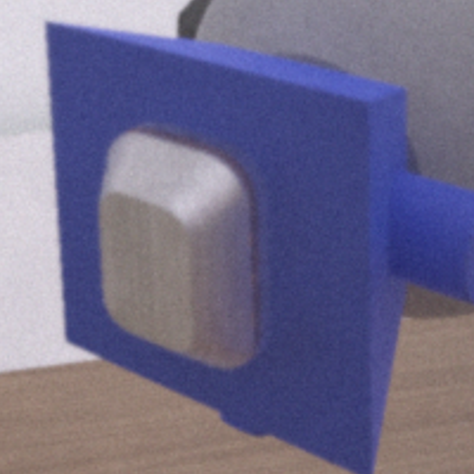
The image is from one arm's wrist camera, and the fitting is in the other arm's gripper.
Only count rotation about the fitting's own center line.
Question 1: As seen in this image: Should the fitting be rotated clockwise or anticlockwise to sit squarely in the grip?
clockwise
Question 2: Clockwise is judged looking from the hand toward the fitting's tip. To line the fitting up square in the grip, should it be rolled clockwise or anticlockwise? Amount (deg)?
anticlockwise, 4 degrees
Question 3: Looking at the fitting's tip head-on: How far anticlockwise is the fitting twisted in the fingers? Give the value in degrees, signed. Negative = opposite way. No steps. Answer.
4
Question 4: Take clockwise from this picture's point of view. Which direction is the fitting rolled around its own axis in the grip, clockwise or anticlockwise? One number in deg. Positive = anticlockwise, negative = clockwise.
4
